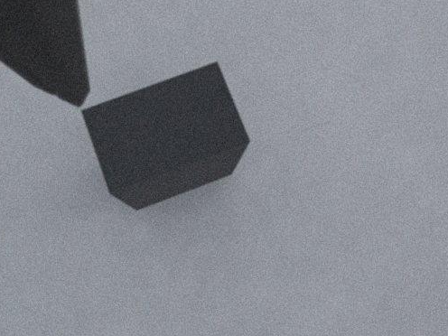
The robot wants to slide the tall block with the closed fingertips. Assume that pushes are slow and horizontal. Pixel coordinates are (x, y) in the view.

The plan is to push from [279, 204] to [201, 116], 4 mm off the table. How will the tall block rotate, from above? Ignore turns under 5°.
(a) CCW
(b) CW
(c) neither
a
